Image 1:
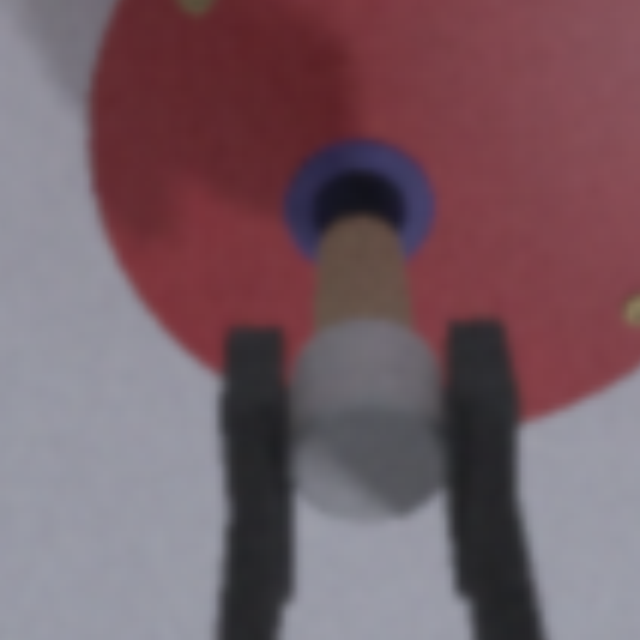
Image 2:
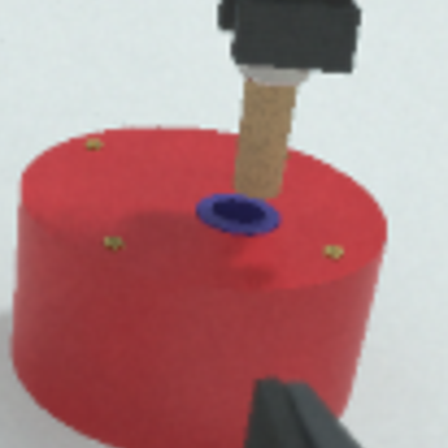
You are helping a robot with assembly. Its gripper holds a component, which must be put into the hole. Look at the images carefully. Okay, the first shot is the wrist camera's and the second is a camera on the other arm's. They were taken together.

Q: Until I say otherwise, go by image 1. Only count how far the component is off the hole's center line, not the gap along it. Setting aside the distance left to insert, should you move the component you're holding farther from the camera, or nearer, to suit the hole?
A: Nearer

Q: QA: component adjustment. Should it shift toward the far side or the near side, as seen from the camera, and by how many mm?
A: Near side, 3.3 mm

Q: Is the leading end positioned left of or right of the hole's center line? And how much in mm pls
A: 0.1 mm left
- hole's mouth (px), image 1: [359, 212]
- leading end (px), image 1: [360, 256]
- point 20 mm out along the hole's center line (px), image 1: [362, 289]
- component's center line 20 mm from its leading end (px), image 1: [363, 339]
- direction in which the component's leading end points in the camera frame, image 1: [0.01, -0.50, 0.87]
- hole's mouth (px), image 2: [238, 211]
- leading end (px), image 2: [256, 188]
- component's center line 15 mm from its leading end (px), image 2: [264, 129]
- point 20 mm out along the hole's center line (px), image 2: [249, 132]
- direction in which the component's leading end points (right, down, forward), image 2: [-0.02, 0.84, 0.54]
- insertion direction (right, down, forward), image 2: [-0.02, 0.84, 0.54]
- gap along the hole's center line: 6.0 mm
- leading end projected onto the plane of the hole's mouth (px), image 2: [252, 212]
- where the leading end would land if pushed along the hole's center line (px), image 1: [359, 234]
